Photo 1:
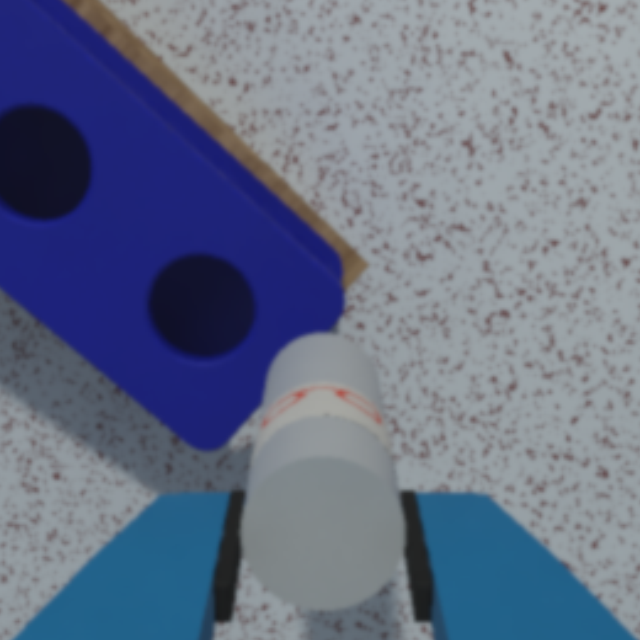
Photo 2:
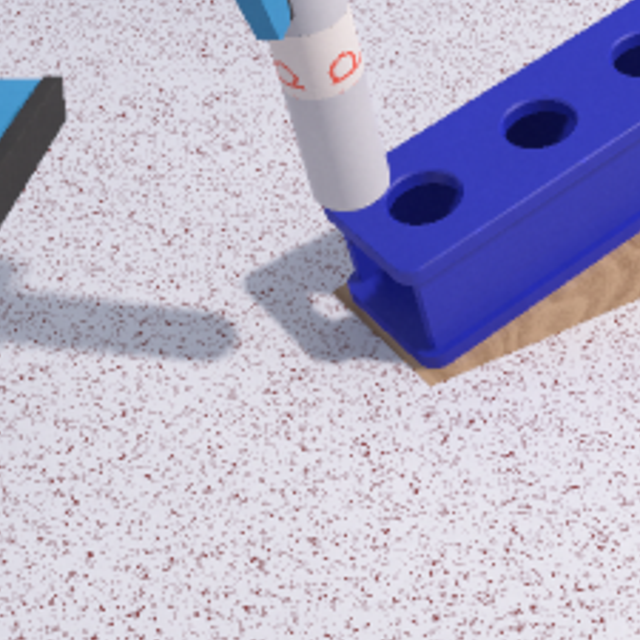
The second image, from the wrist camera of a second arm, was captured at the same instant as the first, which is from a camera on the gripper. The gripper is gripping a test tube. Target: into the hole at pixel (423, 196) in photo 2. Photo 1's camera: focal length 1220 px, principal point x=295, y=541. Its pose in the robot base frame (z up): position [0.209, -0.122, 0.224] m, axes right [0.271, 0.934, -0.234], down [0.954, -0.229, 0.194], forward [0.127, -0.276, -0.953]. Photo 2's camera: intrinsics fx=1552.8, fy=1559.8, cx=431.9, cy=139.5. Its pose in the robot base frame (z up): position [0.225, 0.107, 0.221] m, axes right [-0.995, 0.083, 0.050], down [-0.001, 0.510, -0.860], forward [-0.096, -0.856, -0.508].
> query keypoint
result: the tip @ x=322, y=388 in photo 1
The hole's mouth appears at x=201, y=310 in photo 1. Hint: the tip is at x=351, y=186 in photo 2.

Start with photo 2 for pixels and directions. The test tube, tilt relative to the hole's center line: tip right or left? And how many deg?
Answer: 1.5° left
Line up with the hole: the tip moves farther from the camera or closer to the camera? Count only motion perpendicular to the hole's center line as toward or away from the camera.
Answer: farther
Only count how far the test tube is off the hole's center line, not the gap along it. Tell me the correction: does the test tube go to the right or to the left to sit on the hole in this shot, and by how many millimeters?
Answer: To the right, 14.1 millimeters
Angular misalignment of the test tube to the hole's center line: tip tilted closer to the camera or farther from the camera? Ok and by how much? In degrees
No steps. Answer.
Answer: 0.6° farther
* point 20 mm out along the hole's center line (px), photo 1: x=188, y=339
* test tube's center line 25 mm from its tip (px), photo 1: x=322, y=436
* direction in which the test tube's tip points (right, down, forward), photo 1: [0.02, -0.36, 0.93]
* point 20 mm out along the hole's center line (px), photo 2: x=405, y=127
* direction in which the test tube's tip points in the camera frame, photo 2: [0.16, 0.75, 0.64]
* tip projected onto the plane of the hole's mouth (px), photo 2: x=373, y=259
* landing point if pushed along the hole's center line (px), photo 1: x=322, y=352
